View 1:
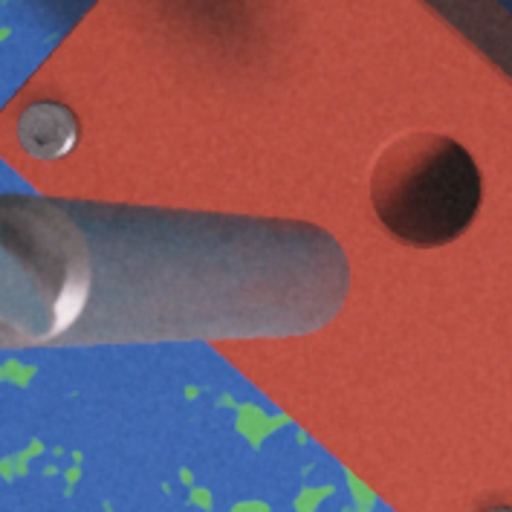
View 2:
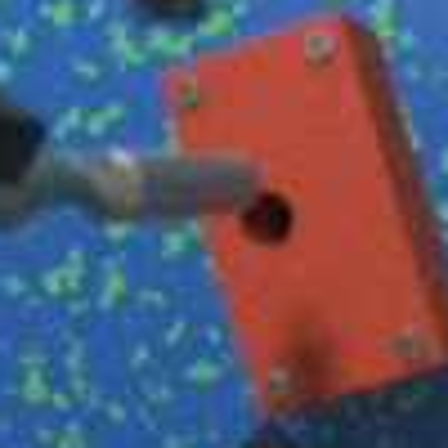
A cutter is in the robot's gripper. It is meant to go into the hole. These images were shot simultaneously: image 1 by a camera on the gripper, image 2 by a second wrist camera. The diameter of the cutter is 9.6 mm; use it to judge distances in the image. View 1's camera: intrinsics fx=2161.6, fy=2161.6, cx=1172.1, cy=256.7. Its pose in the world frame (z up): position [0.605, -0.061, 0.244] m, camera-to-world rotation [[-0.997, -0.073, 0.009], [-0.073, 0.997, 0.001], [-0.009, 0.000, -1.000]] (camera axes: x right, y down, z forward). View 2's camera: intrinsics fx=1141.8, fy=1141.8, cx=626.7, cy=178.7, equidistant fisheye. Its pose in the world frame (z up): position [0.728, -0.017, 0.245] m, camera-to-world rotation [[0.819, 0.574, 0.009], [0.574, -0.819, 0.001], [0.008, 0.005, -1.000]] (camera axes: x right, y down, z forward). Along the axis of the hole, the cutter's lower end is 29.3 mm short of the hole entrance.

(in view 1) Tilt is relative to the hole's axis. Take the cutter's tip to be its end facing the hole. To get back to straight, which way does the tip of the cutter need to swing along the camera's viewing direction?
Toward the camera
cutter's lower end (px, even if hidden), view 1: (295, 277)
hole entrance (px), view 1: (423, 187)
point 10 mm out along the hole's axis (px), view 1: (384, 183)
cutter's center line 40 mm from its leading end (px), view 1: (54, 271)
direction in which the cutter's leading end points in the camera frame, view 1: [-0.02, 0.02, 1.00]
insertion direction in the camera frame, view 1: [0.01, 0.00, 1.00]
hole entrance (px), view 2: (265, 220)
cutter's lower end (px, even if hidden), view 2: (236, 183)
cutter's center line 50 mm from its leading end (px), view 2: (91, 187)
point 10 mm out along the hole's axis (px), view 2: (249, 222)
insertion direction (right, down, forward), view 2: [-0.01, 0.00, 1.00]
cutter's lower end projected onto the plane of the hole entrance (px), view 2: (287, 182)
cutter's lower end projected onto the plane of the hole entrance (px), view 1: (422, 274)
